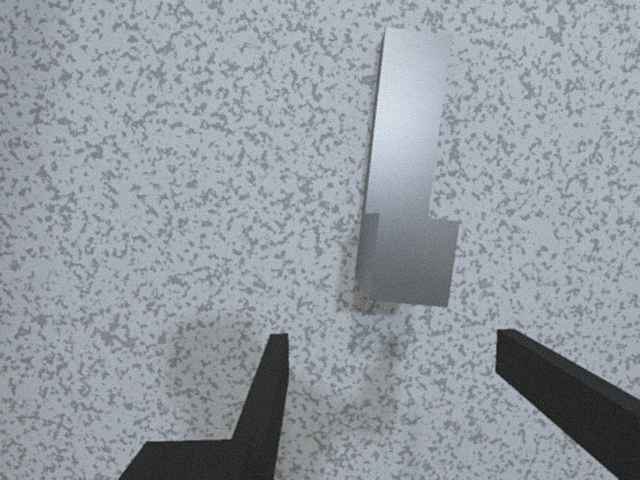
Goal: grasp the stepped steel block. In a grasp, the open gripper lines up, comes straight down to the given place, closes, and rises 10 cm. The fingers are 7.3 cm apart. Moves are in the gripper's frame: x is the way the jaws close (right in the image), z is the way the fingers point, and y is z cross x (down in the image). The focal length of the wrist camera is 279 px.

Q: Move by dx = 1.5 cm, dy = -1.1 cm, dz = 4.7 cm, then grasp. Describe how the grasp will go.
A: It swings in the fingers, since they grip too far from its center of mass.

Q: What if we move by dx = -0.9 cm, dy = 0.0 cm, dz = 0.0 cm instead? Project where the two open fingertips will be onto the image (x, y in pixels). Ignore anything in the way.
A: (262, 355) and (469, 351)

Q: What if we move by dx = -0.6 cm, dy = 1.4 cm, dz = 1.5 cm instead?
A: (279, 369) and (456, 365)
